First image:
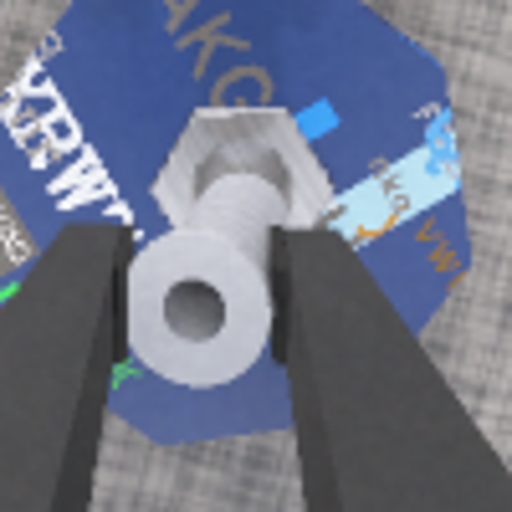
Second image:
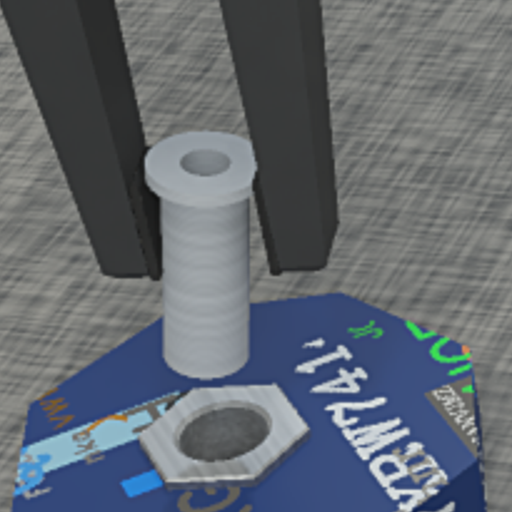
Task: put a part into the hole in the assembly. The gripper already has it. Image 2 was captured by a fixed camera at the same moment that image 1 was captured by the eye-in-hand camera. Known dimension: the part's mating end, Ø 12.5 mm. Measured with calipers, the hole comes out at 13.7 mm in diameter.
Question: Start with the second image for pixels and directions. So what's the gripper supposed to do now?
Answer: Tilt the part's tail end 10.0 degrees left and 3.3 degrees farther from the camera, pivoting on its tip. Then slide it straight in.
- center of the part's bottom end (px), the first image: (242, 218)
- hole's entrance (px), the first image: (242, 190)
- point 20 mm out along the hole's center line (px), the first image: (246, 233)
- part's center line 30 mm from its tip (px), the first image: (200, 298)
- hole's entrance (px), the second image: (222, 430)
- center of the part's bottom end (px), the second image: (206, 353)
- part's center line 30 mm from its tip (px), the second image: (205, 184)
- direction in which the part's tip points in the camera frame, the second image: [-0.07, 0.81, 0.58]
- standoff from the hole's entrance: 14.9 mm
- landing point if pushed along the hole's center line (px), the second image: (224, 432)
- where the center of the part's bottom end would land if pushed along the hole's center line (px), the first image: (240, 188)
